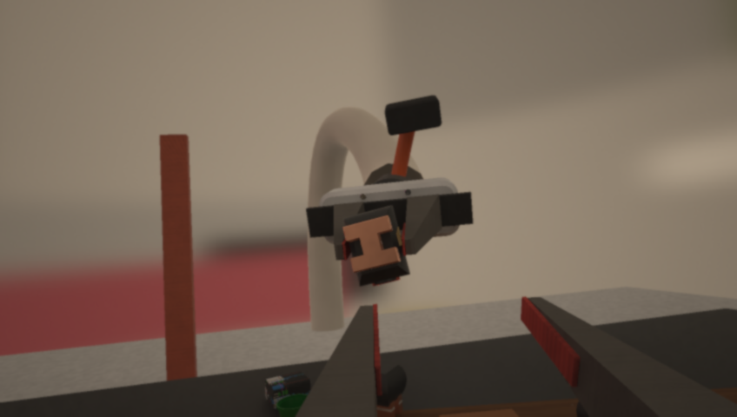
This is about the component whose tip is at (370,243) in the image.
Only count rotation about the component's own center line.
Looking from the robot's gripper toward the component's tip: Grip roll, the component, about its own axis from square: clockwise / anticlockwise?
clockwise

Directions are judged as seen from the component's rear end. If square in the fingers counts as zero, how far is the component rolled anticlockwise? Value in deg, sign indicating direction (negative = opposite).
-9.9

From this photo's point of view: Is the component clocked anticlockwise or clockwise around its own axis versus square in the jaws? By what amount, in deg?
anticlockwise, 9.9 degrees
